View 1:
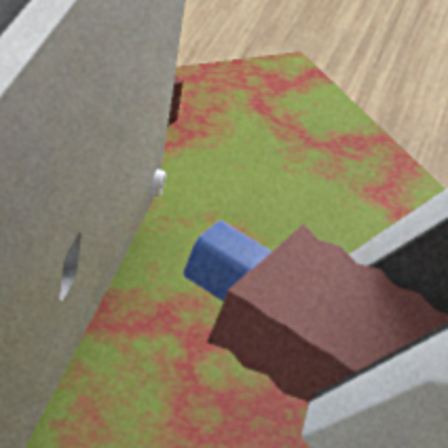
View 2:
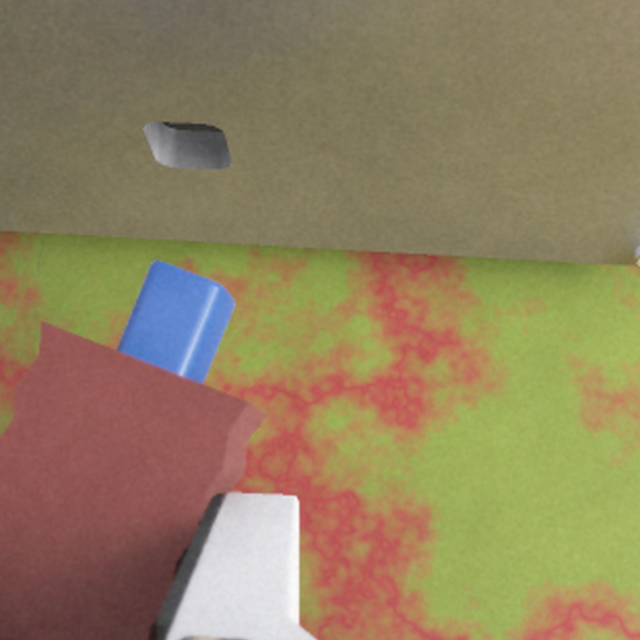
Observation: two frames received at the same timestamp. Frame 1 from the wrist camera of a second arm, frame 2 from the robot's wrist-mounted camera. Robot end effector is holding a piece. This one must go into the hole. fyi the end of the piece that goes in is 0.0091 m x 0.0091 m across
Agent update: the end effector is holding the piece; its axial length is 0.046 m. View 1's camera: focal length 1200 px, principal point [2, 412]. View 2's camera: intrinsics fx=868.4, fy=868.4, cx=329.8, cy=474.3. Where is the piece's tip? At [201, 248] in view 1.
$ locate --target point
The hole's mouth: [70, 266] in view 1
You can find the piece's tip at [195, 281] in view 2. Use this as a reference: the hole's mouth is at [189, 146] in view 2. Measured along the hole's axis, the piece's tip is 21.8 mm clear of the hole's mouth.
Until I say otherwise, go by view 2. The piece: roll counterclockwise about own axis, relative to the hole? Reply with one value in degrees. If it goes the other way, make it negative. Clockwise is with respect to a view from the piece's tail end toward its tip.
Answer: 1

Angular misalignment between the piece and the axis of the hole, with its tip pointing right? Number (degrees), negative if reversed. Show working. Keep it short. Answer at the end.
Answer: Tip at [195, 281]
30 mm back along its center line: [99, 519]
If it were straight, that would be at [166, 534]
The difference has a component of 70.0 px left
At about 9.02 px/mm, that's 70.0 / 9.02 = 7.8 mm
Its tail end leans asin(7.8 / 30) = 15° that way, so its tip points right
Answer: 15

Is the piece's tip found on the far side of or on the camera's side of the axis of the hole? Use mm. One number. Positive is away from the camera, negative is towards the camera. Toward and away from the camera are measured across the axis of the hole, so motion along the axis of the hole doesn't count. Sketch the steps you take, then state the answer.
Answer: View 2: tip at [195, 281], hole at [189, 146]
View 1: tip at [201, 248], hole at [70, 266]
Let g be the gap along the axis, d the offset away from view 2's camera, and s the offset to the right in view 2
s ≈ 2.7 mm
In view 2 it looks 14.5 mm out along the axis: 0.86 g + 0.52 d - 0.01 s = 14.5
In view 1 it looks -8.5 mm across the axis (down is positive): 0.92 d - 0.39 s = -8.5
Solving: g = 21.8 mm, d = -8.1 mm
Answer: -8.1

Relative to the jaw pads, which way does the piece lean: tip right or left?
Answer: Right

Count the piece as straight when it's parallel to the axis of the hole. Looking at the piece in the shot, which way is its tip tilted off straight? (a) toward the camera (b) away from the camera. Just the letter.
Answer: a

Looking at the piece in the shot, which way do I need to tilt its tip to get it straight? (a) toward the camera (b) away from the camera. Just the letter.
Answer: b

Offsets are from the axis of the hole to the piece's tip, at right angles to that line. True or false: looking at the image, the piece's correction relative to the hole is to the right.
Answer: False

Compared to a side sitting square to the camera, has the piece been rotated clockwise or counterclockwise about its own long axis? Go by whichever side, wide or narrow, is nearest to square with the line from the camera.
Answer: Counterclockwise
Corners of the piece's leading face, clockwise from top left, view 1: [195, 239], [221, 218], [207, 255], [181, 277]
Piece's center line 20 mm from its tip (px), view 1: [298, 309]
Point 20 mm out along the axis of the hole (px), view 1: [179, 293]
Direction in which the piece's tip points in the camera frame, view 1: [-0.76, -0.56, 0.32]
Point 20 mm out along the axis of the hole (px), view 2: [171, 289]
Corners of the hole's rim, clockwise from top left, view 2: [139, 120], [222, 124], [234, 170], [158, 166]
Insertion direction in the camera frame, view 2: [0.08, -0.98, 0.20]
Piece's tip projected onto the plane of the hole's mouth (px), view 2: [214, 115]
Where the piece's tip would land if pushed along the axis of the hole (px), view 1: [81, 219]
